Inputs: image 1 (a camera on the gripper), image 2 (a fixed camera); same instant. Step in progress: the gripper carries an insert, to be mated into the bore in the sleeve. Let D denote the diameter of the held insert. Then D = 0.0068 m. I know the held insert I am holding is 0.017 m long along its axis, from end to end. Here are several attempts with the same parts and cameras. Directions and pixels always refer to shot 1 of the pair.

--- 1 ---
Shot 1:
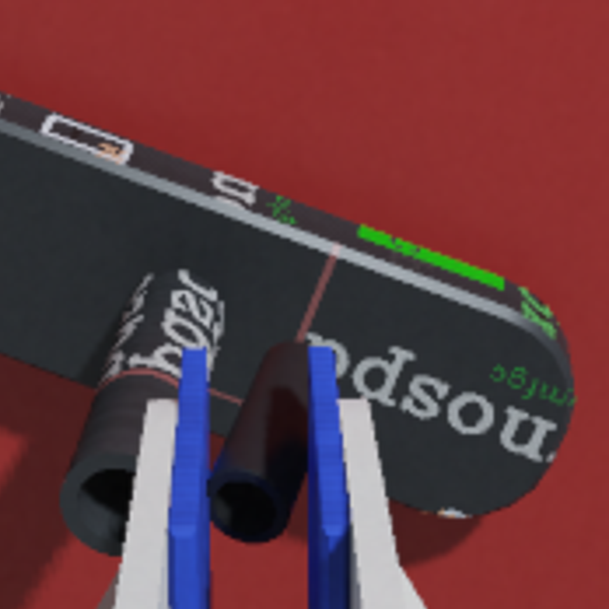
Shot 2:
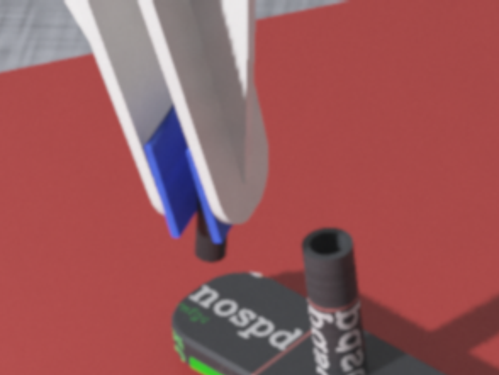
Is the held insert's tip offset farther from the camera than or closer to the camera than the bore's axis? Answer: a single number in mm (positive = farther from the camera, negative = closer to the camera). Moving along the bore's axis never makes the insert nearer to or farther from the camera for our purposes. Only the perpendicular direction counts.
-22.8
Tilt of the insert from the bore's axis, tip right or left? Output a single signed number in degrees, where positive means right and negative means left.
+8
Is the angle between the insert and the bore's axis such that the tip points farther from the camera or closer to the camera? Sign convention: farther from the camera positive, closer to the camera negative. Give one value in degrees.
-6
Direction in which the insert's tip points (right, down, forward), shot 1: [0.26, -0.31, 0.91]

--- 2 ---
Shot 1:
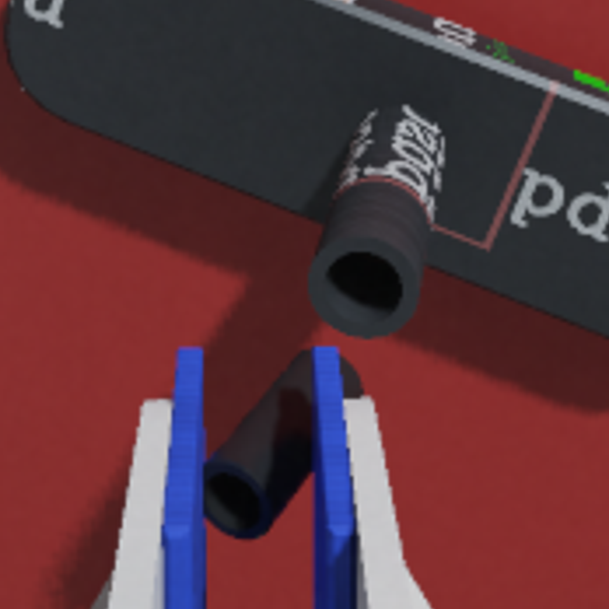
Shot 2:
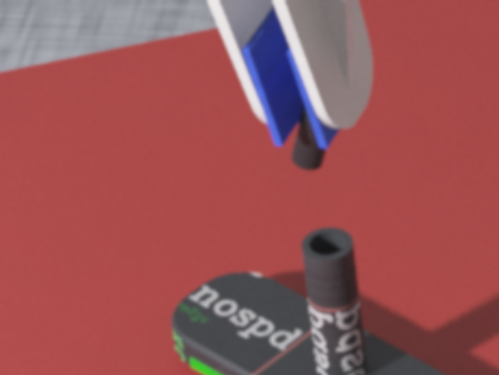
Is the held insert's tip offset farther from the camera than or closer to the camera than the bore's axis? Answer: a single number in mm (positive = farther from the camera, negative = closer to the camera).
-4.3
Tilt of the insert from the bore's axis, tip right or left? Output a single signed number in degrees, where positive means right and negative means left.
+15
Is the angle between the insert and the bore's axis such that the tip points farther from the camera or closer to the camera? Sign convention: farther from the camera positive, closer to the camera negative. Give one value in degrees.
-6
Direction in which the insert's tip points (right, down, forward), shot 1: [0.45, -0.26, 0.85]
